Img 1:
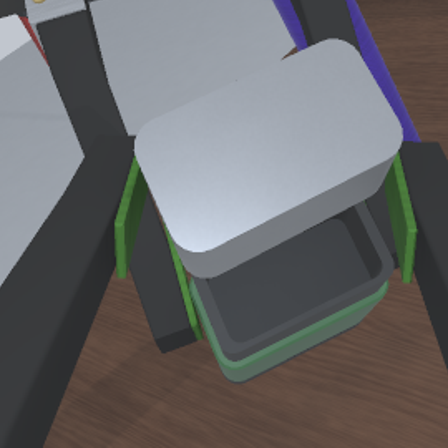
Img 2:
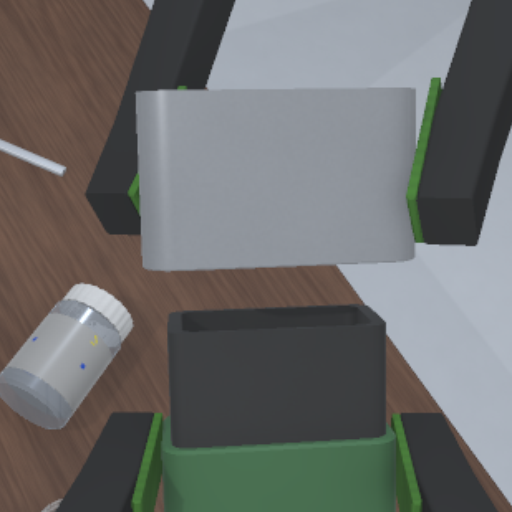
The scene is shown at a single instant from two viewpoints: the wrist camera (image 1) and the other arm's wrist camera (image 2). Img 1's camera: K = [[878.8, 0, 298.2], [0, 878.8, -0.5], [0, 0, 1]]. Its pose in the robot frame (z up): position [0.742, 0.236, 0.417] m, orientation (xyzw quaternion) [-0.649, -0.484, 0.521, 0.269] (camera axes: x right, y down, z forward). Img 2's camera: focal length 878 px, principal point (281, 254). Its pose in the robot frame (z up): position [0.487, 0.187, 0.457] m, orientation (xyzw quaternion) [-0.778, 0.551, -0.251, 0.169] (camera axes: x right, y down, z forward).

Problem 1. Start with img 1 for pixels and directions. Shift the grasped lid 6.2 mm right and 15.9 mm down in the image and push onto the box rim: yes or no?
No. Twist the grasped lid 2.2° clockwise, as seen from its rear end. Then make that move, and guide it straight on.
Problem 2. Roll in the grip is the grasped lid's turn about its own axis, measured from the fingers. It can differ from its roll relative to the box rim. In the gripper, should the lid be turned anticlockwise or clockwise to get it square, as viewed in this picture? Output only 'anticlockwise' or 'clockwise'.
clockwise
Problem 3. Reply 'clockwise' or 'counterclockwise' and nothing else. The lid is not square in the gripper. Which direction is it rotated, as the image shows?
counterclockwise
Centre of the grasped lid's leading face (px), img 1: (267, 179)
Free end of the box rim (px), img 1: (293, 267)
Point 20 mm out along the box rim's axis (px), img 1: (297, 250)
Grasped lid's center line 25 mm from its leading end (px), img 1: (269, 145)
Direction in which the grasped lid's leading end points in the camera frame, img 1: [-0.05, 0.44, 0.89]
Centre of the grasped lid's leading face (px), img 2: (274, 256)
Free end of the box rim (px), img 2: (273, 317)
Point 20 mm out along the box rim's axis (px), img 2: (271, 219)
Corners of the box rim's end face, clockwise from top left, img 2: (168, 311), (366, 303), (389, 325), (166, 334)
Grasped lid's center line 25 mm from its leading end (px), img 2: (272, 116)
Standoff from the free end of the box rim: 14.9 mm
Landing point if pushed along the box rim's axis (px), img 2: (276, 337)
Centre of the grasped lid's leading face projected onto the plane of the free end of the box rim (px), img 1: (266, 196)
